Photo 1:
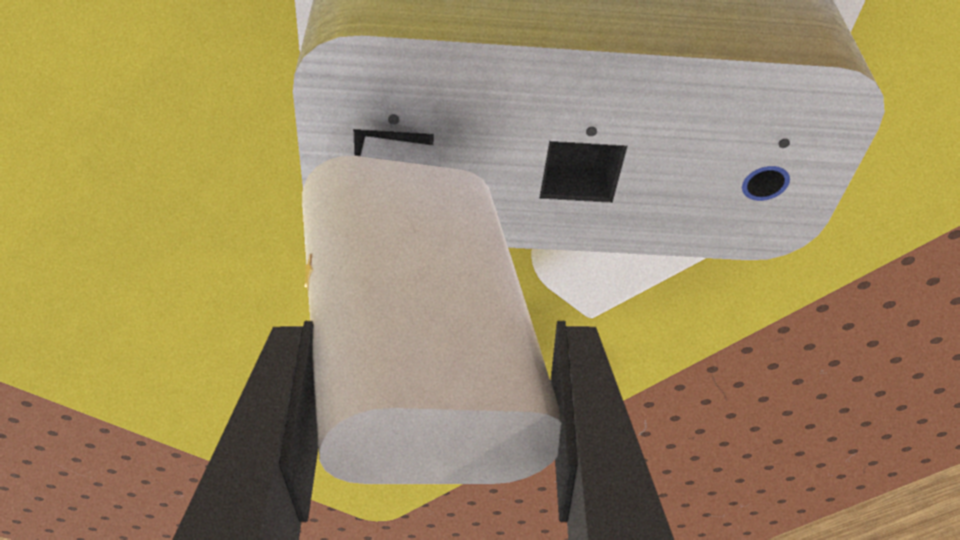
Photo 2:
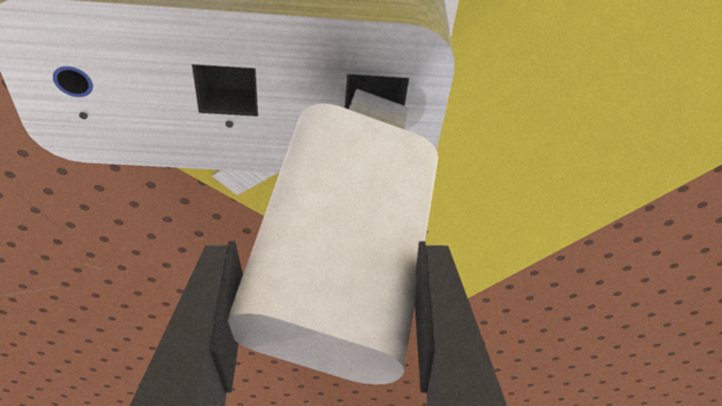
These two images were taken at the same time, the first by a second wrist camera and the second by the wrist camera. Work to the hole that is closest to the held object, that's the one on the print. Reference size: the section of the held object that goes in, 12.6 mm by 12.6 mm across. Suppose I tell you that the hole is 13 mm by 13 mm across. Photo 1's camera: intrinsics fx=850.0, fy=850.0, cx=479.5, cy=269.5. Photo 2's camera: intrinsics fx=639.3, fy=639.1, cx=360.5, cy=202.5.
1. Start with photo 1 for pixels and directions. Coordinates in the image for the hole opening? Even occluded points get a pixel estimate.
[393, 161]
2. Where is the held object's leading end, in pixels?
[392, 168]
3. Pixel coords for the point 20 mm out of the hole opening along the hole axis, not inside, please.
[385, 240]
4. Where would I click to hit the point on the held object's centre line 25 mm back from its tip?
[411, 262]
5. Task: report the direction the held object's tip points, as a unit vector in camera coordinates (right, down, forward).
[-0.19, -0.68, 0.70]
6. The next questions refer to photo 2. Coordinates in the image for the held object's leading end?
[374, 115]
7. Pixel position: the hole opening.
[375, 100]
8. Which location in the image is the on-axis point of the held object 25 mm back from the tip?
[353, 197]
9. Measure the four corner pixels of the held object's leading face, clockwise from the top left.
[357, 89], [407, 107], [390, 139], [343, 123]
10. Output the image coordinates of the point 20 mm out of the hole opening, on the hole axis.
[376, 159]
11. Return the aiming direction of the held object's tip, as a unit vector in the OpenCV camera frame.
[0.19, -0.78, 0.60]
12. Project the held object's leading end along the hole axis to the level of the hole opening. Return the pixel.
[374, 105]
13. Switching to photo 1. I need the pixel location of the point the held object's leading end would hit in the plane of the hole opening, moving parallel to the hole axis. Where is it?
[394, 155]
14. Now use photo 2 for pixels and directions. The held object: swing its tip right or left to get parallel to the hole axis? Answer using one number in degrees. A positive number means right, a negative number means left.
-11
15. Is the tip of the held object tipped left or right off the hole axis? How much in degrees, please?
Right, 11°
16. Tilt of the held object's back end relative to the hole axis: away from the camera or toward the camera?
Away
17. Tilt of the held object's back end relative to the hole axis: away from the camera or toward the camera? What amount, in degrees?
Away, 4°
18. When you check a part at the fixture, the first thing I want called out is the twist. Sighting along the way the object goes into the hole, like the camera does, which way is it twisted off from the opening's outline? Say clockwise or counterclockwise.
clockwise
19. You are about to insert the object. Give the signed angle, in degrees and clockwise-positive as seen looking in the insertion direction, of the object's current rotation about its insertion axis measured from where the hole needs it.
+13°
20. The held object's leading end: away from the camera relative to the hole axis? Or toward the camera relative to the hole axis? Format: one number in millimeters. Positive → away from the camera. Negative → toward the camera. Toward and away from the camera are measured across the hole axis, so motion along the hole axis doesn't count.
2
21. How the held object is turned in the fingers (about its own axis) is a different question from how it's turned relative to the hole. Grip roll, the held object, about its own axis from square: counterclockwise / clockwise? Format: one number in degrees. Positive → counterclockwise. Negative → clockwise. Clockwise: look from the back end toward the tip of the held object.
-17
